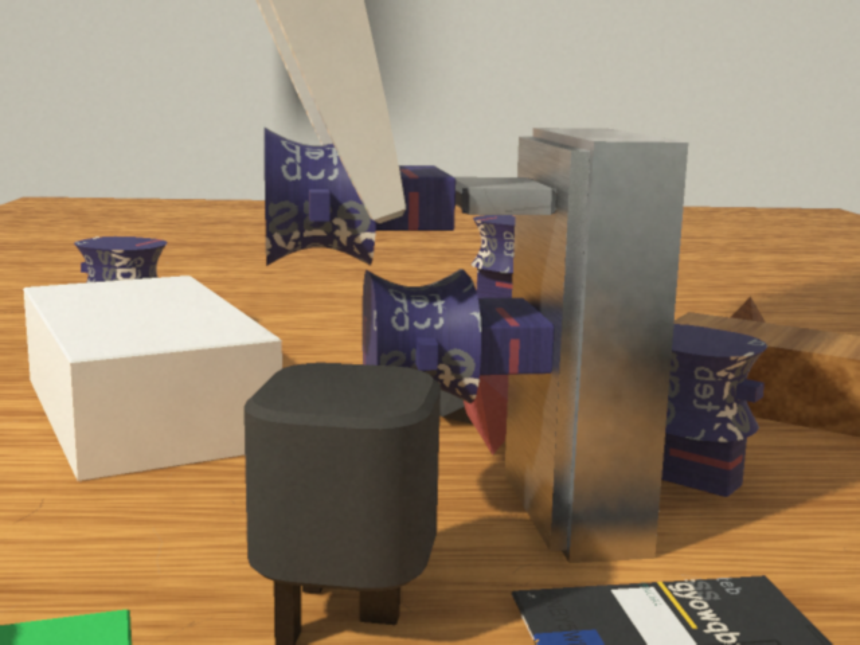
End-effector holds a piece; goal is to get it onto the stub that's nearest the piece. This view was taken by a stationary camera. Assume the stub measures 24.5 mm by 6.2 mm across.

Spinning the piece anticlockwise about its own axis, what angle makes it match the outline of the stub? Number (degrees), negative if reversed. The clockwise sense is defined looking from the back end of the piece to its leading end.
0

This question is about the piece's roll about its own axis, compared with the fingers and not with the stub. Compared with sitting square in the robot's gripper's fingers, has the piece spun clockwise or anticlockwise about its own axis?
clockwise
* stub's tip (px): [453, 195]
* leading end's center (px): [444, 196]
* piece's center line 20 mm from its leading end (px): [359, 196]
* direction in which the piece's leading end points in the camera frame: [0.99, -0.02, 0.15]
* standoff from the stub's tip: 2.3 mm
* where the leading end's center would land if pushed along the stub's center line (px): [453, 196]
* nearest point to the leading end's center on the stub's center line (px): [443, 195]
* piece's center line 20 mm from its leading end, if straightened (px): [359, 196]
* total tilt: 0 degrees
